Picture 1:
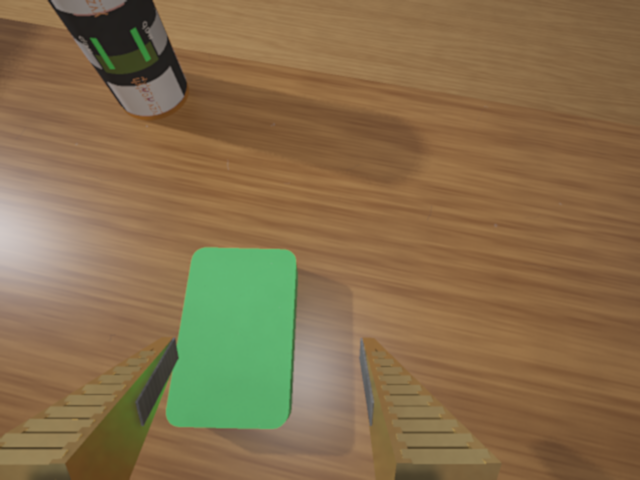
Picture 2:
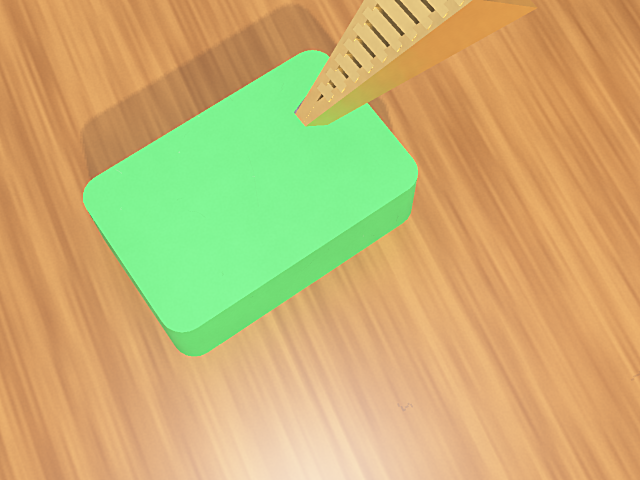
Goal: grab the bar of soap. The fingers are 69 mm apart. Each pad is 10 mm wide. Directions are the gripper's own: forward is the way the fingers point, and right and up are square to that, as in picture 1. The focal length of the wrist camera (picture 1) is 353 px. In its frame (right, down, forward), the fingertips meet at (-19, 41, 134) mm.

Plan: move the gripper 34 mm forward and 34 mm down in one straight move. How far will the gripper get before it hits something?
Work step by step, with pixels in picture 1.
Path of the gripper's tip: (268, 348) to (280, 357)
Height above the table: 73 mm to 24 mm
After 44 mm, a finger hits the bar of soap at (209, 364).
Answer: About 44 mm
